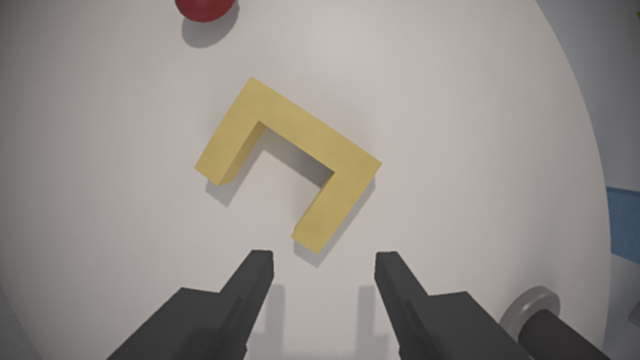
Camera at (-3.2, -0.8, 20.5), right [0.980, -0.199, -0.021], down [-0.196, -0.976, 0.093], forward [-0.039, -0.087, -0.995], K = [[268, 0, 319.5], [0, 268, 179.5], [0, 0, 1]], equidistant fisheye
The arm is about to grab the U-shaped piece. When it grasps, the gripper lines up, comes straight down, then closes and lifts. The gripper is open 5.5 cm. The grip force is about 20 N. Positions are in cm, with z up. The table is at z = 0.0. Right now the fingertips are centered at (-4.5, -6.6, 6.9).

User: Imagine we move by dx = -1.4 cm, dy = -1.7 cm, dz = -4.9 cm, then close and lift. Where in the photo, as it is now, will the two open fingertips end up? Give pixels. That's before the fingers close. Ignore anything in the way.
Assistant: (273, 262) and (347, 264)

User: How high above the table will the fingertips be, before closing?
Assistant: 2.0 cm

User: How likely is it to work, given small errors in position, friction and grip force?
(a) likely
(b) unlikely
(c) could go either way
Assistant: b
